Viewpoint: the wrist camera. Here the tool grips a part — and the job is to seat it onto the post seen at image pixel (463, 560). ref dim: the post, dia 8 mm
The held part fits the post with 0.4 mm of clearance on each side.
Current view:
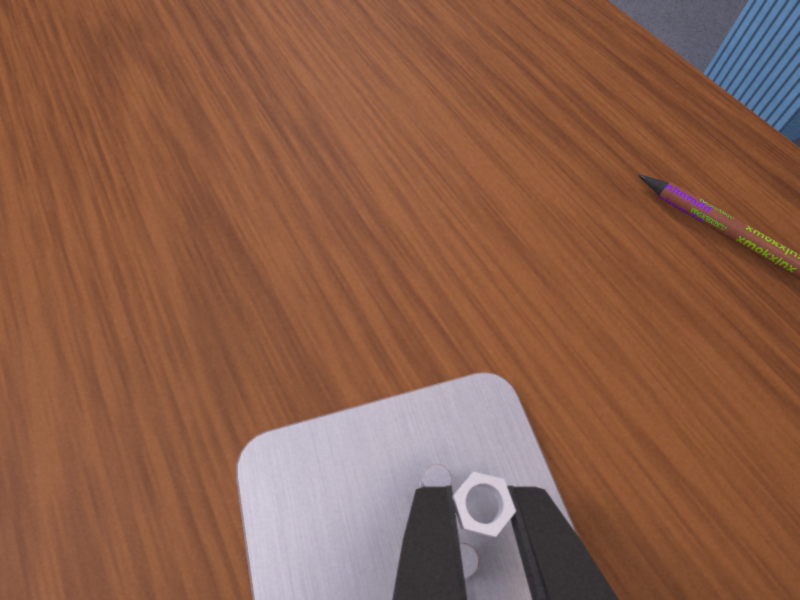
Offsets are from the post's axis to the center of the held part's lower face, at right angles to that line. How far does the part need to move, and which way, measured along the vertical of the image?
12 mm toward the bottom
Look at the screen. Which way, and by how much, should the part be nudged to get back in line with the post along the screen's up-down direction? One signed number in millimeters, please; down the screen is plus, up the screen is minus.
+12 mm
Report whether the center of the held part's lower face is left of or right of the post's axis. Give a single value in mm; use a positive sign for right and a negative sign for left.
4
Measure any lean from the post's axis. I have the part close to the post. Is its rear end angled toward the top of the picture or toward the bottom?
Bottom
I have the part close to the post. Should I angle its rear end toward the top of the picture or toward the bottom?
Top
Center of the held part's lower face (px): [480, 505]
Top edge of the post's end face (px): [462, 543]
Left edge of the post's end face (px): [448, 560]
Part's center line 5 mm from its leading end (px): [483, 503]
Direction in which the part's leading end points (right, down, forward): [0.00, 0.44, 0.90]
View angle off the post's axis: 8 degrees
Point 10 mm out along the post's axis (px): [469, 557]
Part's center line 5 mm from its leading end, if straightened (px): [483, 502]
